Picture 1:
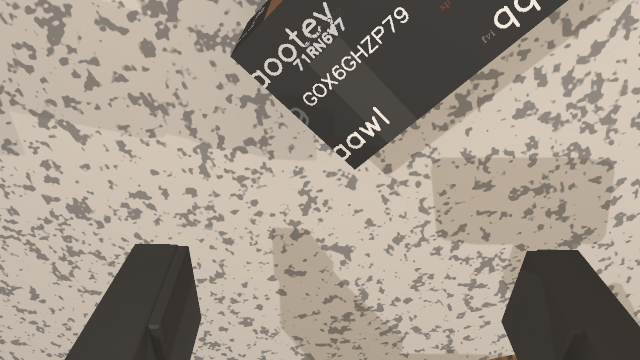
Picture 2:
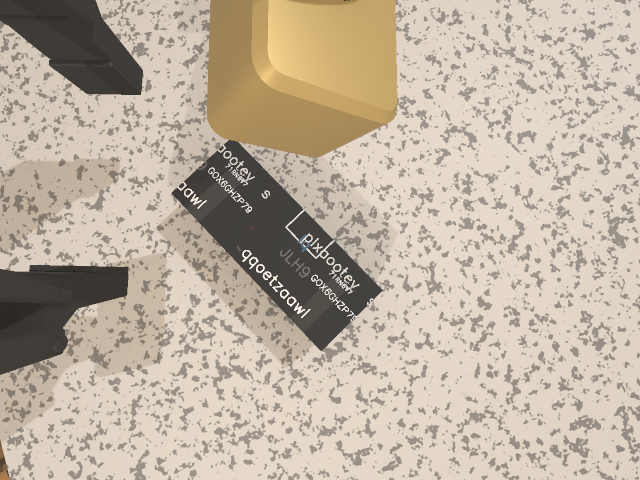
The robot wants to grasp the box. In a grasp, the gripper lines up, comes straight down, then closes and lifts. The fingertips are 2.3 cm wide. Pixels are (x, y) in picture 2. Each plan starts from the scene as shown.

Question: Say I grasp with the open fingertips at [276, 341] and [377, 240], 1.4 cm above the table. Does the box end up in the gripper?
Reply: Yes.

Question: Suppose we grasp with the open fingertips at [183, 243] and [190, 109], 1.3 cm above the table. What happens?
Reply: It slips out as the fingers close.

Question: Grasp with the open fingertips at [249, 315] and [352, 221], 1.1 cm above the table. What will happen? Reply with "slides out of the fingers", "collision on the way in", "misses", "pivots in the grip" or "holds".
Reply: holds

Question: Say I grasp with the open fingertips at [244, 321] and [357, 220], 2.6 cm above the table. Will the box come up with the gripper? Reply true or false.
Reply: true

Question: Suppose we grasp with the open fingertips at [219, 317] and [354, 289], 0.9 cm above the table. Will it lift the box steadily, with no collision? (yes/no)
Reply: no

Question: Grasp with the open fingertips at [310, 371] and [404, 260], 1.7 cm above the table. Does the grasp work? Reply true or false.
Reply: true

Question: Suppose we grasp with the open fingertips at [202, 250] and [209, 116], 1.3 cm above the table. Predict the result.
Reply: It slips out as the fingers close.

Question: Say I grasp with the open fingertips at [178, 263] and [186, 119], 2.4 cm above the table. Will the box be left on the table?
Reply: Yes.

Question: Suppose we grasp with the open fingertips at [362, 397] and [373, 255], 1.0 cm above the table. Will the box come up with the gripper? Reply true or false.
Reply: false

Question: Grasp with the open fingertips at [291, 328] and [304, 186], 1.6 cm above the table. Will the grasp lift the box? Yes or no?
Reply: No

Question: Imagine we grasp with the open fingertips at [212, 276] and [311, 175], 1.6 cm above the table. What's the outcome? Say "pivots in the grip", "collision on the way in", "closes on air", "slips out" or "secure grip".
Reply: secure grip

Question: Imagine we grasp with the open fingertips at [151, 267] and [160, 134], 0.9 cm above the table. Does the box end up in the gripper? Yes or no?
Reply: No

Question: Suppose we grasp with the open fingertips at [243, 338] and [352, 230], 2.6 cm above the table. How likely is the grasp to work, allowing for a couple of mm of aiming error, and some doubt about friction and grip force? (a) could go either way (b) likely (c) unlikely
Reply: a
